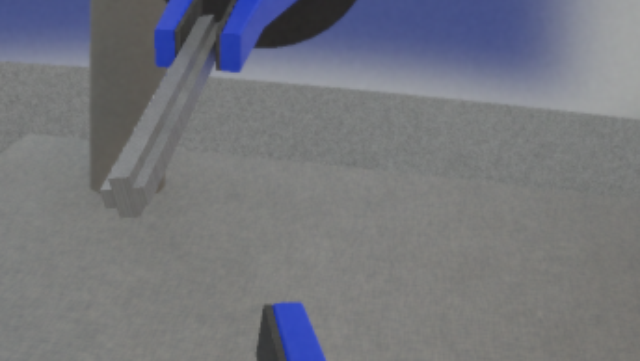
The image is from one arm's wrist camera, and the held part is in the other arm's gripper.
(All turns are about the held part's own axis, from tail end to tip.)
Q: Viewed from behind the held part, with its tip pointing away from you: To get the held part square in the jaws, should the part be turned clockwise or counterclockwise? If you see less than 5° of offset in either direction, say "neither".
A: Counterclockwise

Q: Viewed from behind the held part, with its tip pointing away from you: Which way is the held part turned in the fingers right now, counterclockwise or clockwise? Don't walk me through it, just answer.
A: Clockwise

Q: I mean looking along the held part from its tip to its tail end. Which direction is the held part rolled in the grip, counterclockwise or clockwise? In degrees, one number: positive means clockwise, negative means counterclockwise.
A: -12

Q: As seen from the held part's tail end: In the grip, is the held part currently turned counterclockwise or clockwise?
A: Clockwise

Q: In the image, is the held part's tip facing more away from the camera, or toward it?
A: Toward
